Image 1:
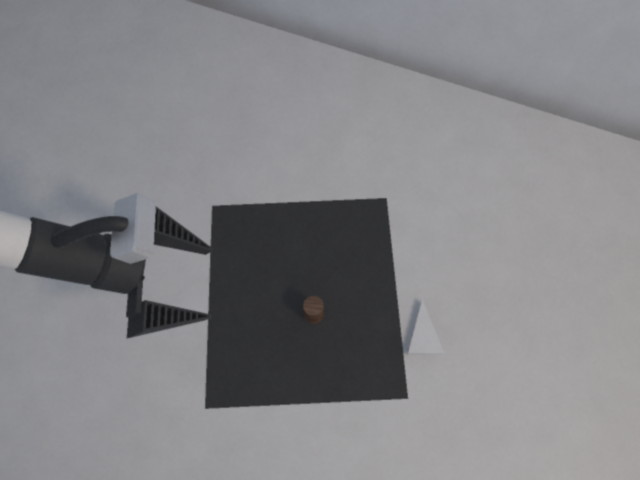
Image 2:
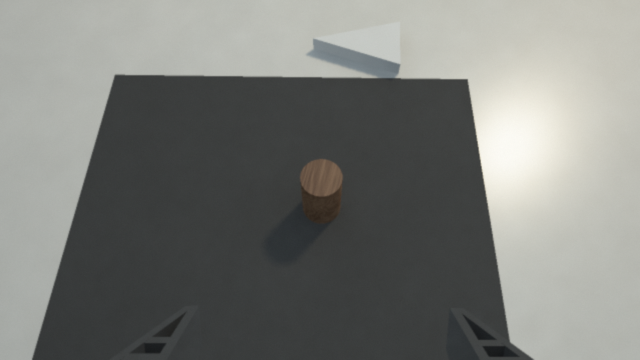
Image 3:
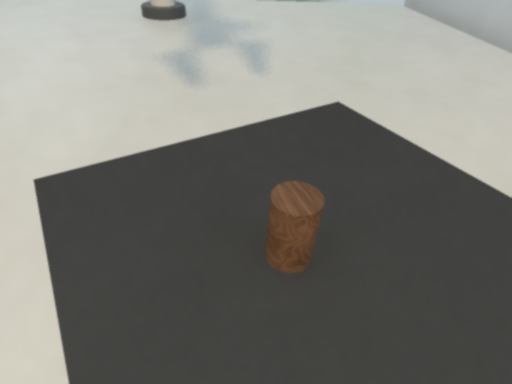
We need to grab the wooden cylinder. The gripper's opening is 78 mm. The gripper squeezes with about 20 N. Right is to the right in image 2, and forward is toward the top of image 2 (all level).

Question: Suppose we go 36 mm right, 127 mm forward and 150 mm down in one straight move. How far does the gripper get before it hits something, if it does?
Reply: About 172 mm
